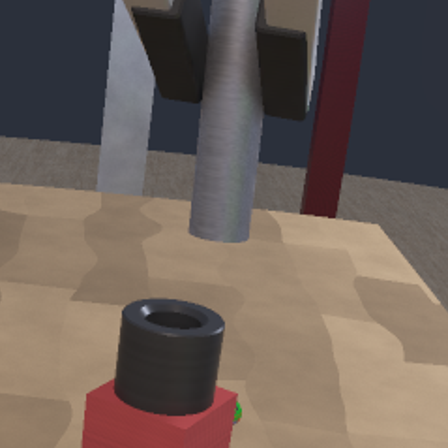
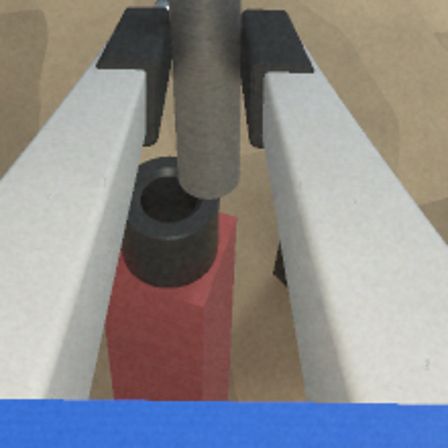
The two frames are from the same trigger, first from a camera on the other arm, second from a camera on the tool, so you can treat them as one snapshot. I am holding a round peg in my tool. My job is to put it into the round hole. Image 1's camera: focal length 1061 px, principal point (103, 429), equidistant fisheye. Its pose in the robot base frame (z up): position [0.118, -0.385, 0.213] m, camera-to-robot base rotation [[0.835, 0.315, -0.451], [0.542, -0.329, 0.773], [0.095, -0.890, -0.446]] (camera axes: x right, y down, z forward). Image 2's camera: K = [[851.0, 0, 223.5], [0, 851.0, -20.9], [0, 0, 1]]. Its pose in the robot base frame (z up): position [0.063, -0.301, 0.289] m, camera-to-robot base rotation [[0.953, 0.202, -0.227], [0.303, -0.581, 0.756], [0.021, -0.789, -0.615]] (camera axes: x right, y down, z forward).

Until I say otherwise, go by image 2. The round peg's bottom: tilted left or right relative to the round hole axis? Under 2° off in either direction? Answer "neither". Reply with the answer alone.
neither
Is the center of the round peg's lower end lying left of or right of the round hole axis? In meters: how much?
0.008 m right
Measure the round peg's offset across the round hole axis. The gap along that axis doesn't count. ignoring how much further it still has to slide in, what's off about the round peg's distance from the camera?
it's too close
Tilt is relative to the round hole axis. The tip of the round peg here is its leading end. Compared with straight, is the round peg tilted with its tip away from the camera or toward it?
It's tilted with its tip toward the camera.
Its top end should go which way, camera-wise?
Toward the camera.
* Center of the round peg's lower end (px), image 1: (218, 235)
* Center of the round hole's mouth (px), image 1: (174, 315)
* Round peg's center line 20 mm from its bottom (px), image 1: (229, 136)
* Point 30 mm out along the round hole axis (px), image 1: (190, 183)
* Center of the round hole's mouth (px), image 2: (168, 194)
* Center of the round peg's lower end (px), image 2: (209, 174)
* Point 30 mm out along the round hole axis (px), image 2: (165, 100)
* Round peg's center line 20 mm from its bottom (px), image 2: (207, 99)
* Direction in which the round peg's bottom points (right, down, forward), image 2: [0.01, 0.81, 0.58]
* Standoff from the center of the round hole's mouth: 0.024 m
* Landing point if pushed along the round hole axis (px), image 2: (208, 246)
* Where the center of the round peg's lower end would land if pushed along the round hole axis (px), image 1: (203, 344)
